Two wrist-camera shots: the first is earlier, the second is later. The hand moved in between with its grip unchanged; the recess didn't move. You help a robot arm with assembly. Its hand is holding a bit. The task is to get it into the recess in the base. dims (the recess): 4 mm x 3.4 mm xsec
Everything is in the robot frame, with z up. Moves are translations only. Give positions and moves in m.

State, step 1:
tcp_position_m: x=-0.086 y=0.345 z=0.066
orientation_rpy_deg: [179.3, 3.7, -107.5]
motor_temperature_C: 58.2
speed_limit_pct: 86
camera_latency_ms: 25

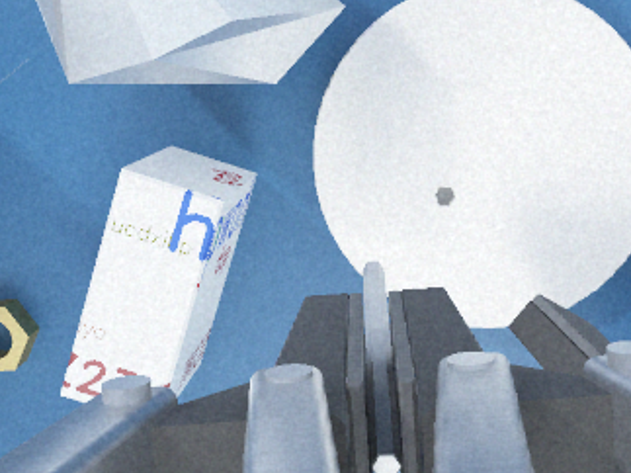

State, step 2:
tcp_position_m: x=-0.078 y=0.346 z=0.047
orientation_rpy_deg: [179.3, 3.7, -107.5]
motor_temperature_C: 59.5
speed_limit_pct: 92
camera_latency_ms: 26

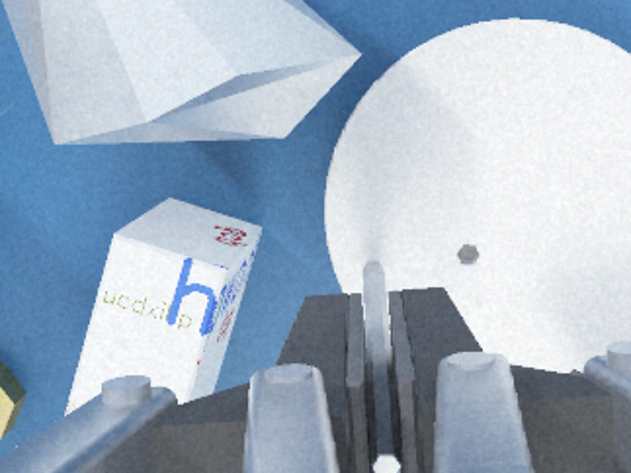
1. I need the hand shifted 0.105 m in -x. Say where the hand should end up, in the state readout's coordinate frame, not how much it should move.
x=-0.183 y=0.346 z=0.047
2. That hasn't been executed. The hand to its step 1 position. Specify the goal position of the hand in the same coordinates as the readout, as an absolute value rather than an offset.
x=-0.086 y=0.345 z=0.066
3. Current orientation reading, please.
[179.3, 3.7, -107.5]
